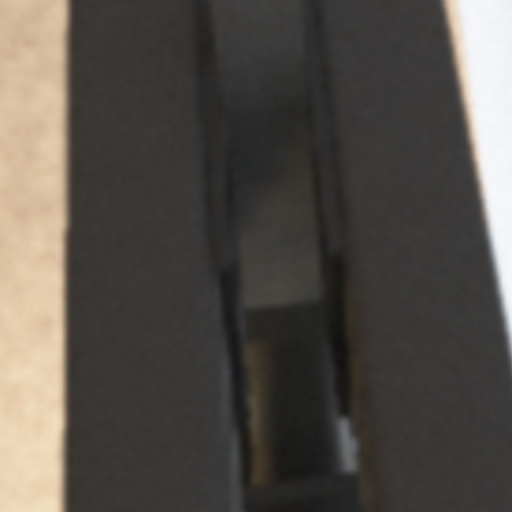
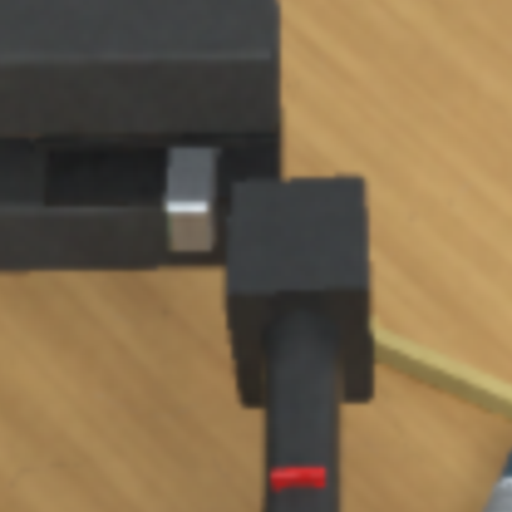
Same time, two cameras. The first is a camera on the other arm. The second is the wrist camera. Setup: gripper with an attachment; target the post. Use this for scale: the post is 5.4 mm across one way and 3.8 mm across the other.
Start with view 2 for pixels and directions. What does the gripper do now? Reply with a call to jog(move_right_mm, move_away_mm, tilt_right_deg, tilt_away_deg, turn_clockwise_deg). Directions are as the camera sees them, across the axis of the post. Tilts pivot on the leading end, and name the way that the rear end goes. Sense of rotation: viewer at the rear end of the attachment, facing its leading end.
jog(-10.1, 1.1, 0, 0, 4)
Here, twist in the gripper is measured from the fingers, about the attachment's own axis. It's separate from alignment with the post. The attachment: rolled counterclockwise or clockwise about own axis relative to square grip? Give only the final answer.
Counterclockwise
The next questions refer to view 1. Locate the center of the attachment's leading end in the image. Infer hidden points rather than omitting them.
[277, 169]
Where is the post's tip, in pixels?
[281, 282]
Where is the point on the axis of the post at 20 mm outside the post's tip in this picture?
[294, 425]
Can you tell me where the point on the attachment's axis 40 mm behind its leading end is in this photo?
[300, 435]
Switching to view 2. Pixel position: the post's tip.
[189, 231]
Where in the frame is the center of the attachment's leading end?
[302, 238]
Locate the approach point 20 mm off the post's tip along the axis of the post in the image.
[176, 398]
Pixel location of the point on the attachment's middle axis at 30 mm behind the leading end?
[302, 506]
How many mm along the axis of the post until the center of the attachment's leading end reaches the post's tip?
1.4 mm
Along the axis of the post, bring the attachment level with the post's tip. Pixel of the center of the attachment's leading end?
[302, 227]
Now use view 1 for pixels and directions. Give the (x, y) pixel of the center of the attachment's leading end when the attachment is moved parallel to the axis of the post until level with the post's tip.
[276, 158]
